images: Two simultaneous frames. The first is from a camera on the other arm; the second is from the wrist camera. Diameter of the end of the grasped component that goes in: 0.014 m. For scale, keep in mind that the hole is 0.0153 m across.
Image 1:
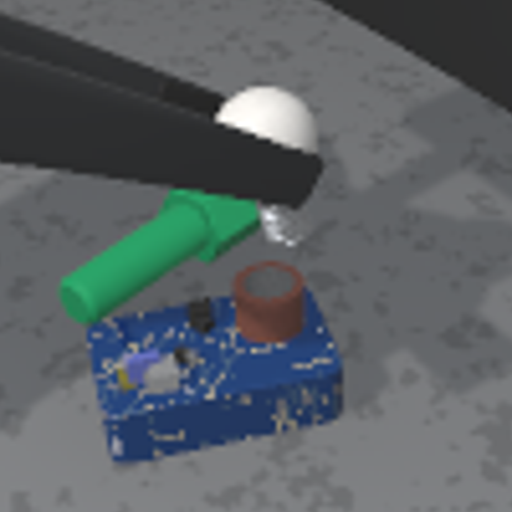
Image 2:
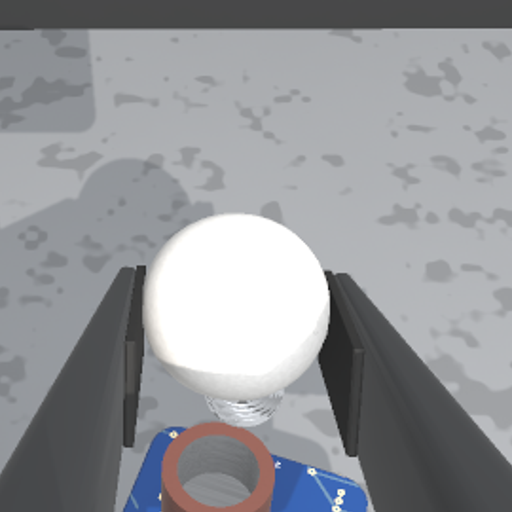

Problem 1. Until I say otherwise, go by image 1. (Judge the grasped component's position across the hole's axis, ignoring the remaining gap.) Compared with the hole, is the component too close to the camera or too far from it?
Too close
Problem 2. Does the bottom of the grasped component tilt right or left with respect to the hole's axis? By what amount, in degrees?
Right, 11°
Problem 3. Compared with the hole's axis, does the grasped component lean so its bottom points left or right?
Right
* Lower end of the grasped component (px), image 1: (288, 232)
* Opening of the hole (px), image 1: (268, 282)
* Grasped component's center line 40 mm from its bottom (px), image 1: (257, 111)
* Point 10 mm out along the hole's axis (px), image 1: (267, 255)
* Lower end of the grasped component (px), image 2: (244, 393)
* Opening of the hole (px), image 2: (218, 470)
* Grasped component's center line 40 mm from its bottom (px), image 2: (231, 277)
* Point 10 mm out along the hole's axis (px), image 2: (220, 441)
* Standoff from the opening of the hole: 18.3 mm
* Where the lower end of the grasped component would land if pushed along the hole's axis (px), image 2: (238, 448)
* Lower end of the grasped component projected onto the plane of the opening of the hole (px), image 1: (289, 283)
